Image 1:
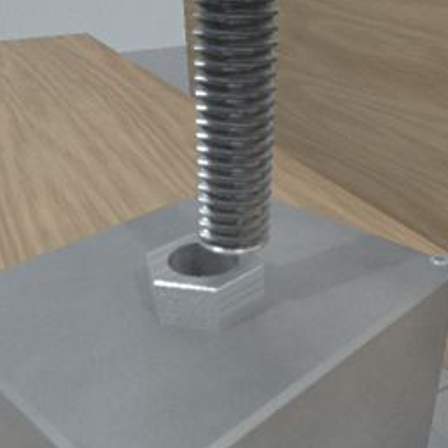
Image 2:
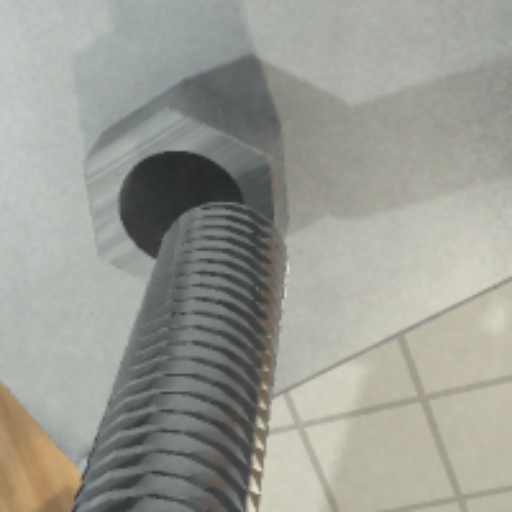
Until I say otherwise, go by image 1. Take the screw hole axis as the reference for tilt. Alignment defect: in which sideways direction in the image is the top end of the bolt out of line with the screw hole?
Right
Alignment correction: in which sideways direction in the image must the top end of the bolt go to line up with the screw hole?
Left
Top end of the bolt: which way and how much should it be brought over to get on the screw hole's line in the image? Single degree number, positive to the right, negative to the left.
-3°
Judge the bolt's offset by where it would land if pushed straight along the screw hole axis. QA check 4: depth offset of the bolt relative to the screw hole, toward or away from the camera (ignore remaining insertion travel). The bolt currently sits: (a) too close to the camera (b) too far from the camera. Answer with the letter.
a
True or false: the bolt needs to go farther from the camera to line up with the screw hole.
True
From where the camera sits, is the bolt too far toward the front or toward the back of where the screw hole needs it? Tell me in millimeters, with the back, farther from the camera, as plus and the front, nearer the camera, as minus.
-3.0 mm
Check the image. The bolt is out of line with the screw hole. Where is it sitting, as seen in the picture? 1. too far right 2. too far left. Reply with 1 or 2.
1
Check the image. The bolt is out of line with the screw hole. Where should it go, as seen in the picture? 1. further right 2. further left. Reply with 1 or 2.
2
